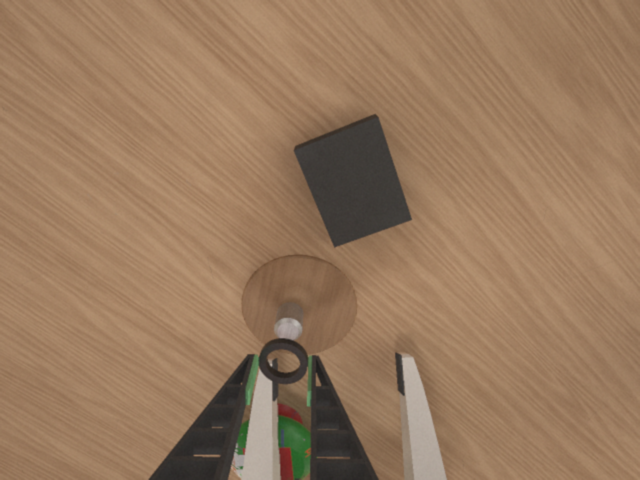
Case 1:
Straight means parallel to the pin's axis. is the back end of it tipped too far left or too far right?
left
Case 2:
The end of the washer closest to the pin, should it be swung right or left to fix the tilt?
It should be swung left.
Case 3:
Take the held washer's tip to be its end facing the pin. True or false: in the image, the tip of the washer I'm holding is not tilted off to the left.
True
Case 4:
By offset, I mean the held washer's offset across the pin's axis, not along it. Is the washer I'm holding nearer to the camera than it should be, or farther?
It's nearer than it should be.
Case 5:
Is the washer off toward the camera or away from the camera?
toward the camera
